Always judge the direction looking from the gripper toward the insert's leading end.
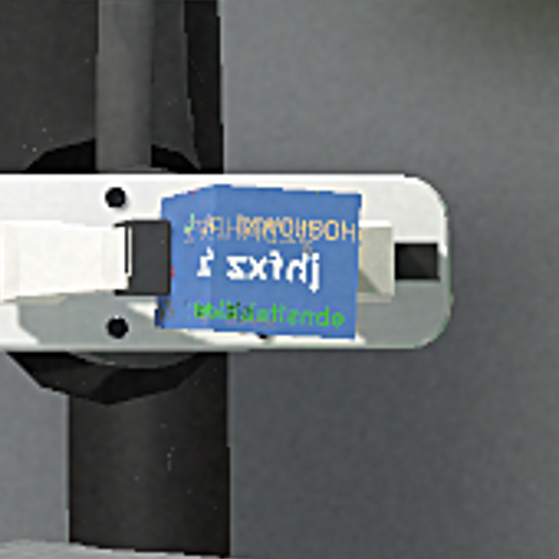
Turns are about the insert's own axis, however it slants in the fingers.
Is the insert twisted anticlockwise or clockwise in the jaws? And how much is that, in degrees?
Anticlockwise, 3.7 degrees
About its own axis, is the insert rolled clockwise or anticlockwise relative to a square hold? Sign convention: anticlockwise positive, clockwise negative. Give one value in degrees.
3.7
